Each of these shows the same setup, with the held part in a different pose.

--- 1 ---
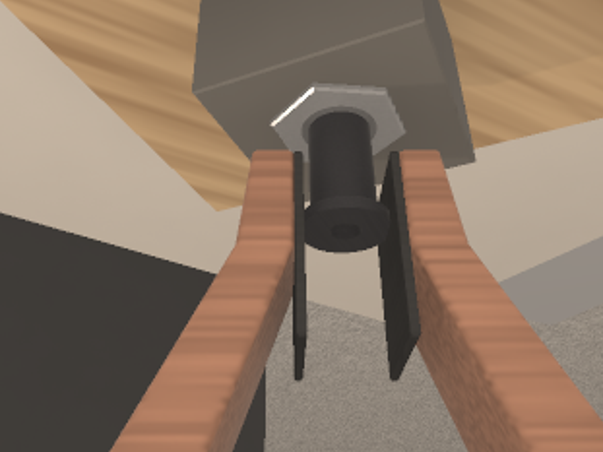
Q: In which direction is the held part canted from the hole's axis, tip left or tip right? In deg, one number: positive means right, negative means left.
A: 0
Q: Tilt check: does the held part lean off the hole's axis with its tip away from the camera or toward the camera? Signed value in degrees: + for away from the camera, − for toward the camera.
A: 0
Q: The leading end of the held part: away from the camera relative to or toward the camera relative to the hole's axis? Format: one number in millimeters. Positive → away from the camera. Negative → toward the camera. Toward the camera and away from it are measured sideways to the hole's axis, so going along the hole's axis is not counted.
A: 0.0
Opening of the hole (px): x=338, y=130
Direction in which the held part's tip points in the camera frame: [0.00, -0.83, 0.55]

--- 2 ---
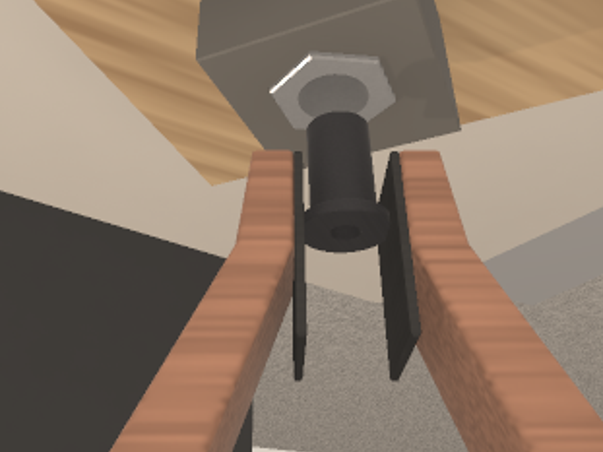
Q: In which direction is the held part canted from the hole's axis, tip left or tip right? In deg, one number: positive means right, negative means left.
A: 0
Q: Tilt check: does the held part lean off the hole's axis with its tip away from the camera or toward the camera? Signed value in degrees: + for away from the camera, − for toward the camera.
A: -1
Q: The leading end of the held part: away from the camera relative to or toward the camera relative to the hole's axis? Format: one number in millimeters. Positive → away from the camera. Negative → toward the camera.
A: -2.7
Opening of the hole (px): x=333, y=98
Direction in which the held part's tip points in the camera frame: [-0.02, -0.85, 0.53]

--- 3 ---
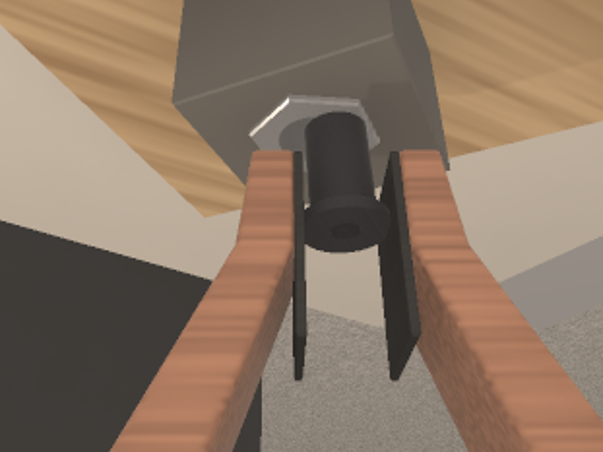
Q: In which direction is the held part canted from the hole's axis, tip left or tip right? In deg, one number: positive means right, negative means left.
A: -2
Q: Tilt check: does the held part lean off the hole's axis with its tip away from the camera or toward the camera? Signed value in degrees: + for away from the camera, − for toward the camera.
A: 0
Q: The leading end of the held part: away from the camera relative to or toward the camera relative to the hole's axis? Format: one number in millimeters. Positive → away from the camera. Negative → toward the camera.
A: -3.3
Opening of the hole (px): x=315, y=140
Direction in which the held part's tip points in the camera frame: [-0.03, -0.83, 0.56]

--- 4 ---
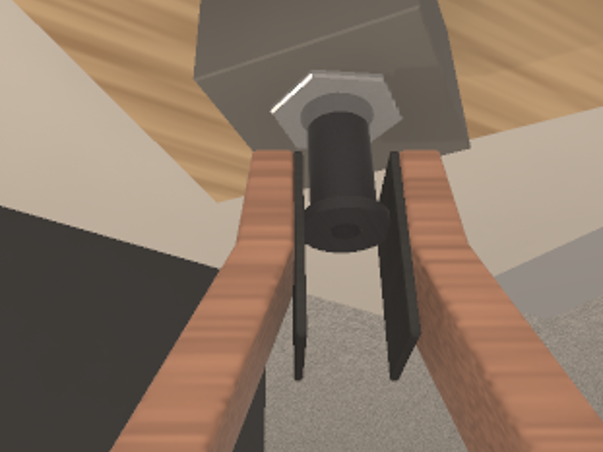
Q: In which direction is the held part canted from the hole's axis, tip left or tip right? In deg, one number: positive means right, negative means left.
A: 0
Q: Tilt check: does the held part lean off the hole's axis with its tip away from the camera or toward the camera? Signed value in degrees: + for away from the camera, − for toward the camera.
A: 0
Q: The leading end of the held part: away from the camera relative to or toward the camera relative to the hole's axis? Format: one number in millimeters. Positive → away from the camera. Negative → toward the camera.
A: -1.0
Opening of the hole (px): x=336, y=117
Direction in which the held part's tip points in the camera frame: [-0.01, -0.83, 0.55]

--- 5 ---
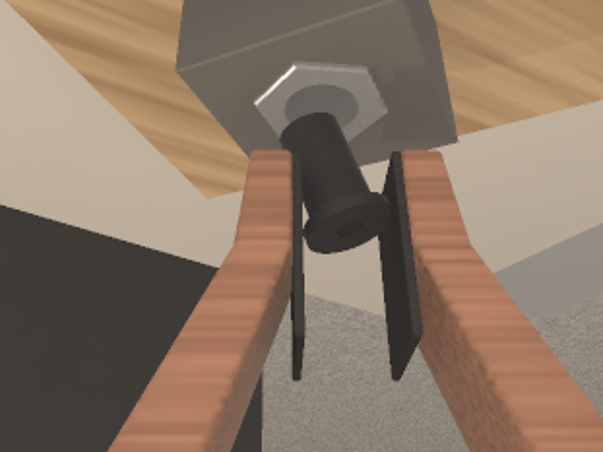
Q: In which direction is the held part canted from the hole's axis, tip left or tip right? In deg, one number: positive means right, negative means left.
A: -18
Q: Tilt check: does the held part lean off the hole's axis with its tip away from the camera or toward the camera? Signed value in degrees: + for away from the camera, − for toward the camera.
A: -2
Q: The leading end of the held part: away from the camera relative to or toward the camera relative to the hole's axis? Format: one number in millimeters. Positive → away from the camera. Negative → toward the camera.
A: 0.6
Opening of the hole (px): x=321, y=109
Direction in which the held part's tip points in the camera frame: [-0.31, -0.80, 0.52]

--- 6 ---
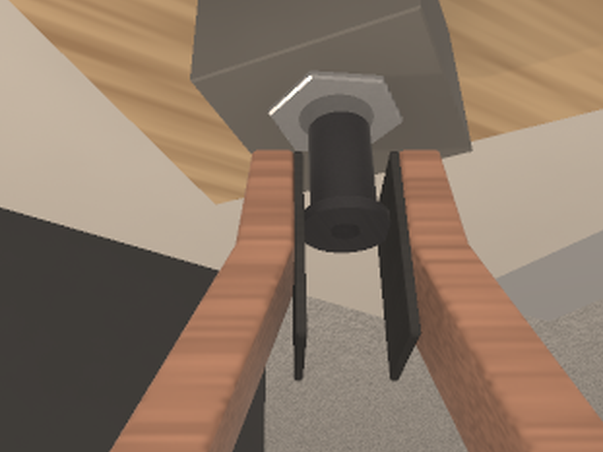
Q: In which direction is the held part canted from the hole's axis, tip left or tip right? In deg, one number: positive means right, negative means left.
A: 0
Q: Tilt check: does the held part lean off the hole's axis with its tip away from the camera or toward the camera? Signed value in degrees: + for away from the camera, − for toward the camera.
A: 0
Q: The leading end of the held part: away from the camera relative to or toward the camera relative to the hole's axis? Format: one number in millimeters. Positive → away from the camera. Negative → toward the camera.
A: 0.5
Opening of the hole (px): x=336, y=119
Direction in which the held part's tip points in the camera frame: [0.00, -0.83, 0.55]

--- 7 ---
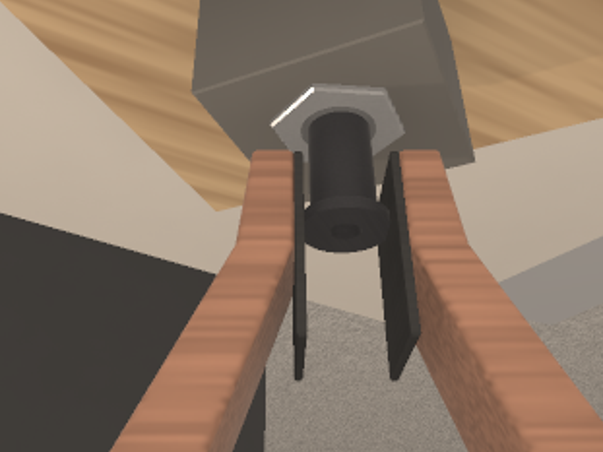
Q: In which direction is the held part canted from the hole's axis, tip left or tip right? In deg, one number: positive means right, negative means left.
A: 0
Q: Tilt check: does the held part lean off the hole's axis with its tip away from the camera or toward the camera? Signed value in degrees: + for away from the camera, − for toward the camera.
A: 0
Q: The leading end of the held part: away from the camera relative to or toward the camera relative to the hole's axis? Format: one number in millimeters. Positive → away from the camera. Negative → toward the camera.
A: -0.1
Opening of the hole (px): x=338, y=130
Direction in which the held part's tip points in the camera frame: [0.00, -0.83, 0.55]

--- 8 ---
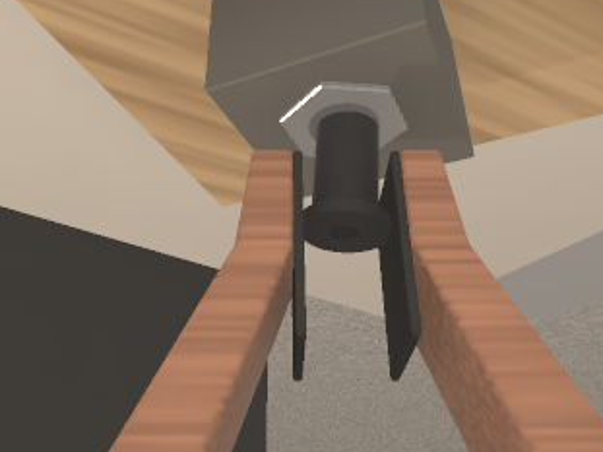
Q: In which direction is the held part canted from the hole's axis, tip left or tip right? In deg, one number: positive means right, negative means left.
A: 5
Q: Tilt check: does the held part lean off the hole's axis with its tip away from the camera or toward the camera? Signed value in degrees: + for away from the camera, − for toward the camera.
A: -2
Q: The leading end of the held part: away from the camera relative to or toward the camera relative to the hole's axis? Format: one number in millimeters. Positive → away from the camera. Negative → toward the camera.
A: -4.5
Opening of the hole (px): x=344, y=126
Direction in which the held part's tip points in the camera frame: [0.08, -0.85, 0.52]
